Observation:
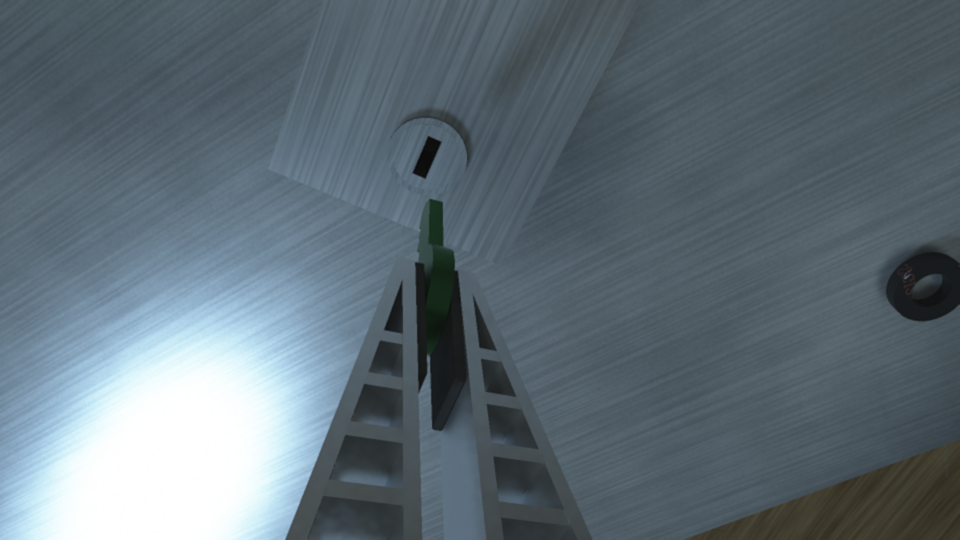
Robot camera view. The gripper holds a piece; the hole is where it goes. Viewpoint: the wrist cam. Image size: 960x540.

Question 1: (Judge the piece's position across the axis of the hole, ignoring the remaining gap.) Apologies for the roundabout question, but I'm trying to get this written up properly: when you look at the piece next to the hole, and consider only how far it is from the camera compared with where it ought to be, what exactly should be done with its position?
Move it closer to the camera
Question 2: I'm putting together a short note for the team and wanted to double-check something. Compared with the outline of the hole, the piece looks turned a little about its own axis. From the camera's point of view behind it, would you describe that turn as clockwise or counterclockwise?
Counterclockwise
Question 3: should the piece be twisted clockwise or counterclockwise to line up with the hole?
clockwise
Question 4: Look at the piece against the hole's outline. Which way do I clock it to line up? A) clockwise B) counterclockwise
A
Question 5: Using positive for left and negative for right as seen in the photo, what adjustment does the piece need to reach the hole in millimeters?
+3 mm
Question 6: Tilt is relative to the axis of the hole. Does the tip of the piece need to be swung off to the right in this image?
Yes.
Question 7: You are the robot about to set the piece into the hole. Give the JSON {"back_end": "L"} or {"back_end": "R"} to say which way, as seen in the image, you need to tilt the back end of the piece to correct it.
{"back_end": "L"}
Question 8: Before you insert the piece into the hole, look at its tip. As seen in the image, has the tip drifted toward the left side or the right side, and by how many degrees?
The left side, 7 degrees
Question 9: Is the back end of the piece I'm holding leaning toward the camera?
No.
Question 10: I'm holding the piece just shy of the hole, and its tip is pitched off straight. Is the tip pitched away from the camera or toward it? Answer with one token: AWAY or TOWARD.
TOWARD
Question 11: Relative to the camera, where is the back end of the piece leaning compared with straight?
Away from the camera
